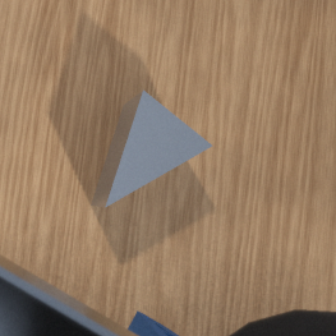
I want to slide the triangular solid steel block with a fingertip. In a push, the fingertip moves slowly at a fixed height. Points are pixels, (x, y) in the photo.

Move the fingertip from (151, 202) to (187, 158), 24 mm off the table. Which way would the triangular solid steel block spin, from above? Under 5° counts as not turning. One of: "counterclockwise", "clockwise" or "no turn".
counterclockwise
